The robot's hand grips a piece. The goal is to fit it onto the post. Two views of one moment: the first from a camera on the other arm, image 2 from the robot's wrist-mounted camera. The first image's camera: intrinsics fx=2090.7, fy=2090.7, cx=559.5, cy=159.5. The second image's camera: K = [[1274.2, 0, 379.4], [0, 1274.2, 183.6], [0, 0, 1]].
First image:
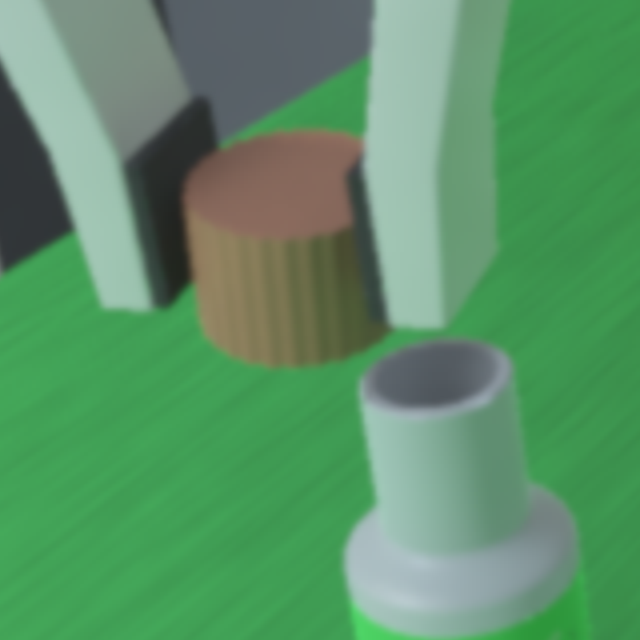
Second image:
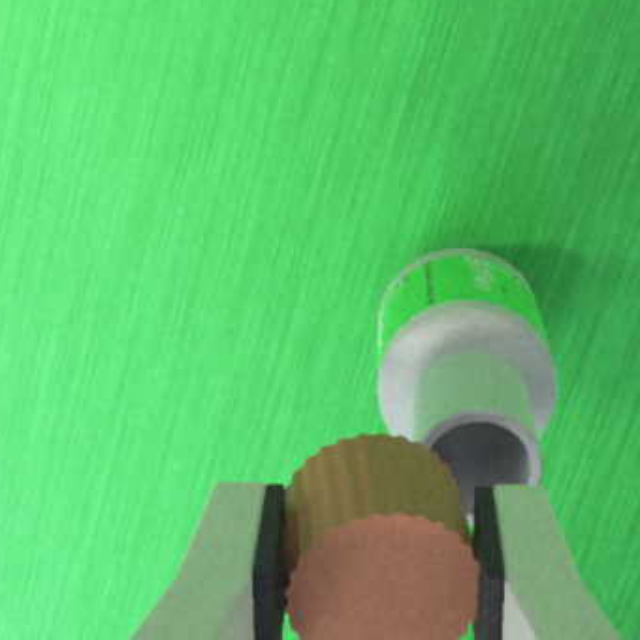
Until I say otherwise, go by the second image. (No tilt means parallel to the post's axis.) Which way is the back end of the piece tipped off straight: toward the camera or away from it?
The back end is tipped away from the camera.

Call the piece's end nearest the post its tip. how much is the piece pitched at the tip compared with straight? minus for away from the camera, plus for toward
+5°

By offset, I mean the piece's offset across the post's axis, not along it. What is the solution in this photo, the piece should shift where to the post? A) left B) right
B

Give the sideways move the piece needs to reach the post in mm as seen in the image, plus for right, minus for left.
+14.9 mm

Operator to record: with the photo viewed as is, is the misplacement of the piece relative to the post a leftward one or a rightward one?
Leftward

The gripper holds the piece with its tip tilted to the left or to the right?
The tip is tilted to the left.

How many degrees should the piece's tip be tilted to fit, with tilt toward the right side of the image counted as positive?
6°

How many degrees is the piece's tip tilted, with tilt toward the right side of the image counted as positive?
-6°
